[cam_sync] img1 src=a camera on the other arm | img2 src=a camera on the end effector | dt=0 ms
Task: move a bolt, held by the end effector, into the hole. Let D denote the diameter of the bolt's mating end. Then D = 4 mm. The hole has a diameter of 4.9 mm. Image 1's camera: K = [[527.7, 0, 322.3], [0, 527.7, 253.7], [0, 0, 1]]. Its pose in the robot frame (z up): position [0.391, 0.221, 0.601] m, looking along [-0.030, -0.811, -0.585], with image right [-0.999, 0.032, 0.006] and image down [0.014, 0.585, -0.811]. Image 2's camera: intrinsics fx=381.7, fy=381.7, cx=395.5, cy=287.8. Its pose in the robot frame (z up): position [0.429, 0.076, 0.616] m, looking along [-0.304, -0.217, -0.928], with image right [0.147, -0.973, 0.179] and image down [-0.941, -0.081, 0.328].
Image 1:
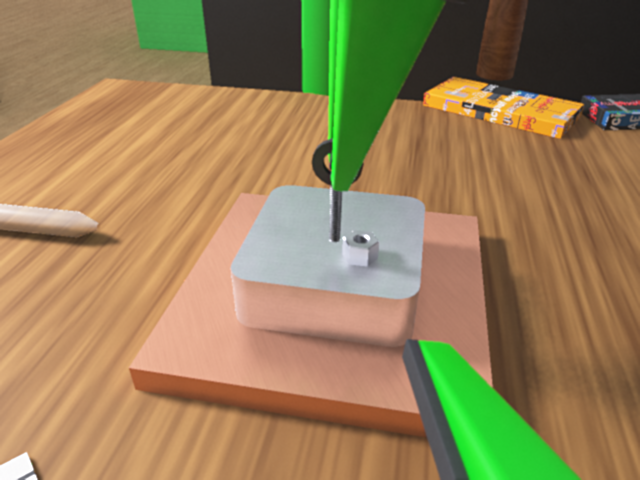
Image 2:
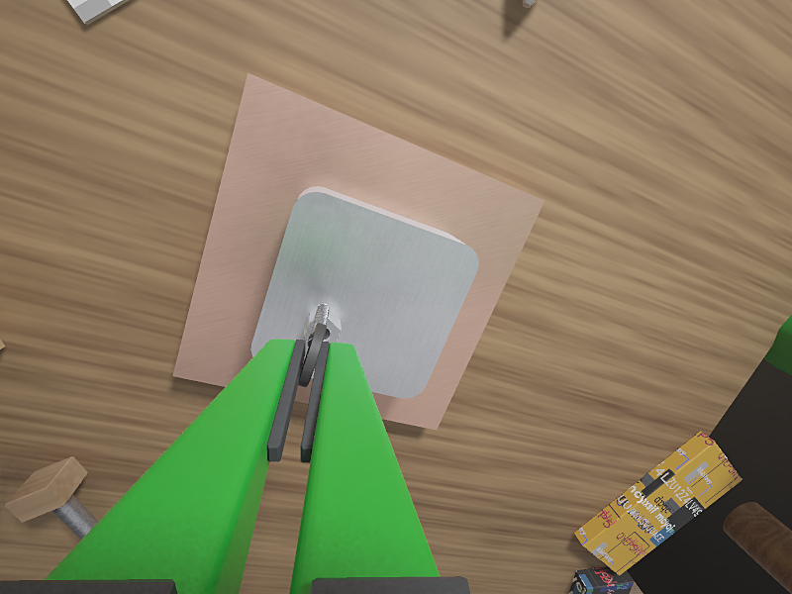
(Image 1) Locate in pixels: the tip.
(334, 239)
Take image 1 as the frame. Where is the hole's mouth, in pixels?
(361, 238)
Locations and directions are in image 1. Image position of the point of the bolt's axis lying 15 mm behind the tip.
(336, 203)
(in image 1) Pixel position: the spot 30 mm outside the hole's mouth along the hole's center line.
(365, 159)
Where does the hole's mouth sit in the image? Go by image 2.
(322, 334)
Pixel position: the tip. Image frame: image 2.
(323, 308)
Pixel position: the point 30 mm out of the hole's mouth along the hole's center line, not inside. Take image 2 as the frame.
(322, 385)
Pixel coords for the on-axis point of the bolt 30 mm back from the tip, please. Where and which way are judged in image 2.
(312, 353)
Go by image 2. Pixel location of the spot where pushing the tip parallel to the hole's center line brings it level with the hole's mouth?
(323, 308)
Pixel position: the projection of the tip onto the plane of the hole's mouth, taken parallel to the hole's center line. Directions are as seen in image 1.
(334, 240)
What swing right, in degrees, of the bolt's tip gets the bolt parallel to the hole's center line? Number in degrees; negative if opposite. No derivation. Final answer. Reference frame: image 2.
-5
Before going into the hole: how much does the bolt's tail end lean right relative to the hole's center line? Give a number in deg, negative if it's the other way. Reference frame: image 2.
-5
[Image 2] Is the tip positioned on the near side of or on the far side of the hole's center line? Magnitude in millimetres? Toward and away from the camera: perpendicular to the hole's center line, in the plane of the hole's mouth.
Near side, 9 mm
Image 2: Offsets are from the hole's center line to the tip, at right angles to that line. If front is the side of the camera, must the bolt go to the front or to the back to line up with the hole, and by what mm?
To the back, 9 mm.
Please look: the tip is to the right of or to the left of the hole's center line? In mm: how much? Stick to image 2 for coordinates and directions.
0 mm
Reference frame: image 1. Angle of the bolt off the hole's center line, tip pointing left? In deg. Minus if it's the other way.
1
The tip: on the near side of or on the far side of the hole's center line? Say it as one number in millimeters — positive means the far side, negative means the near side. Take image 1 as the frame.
-1
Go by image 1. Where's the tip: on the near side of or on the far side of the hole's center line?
Near side
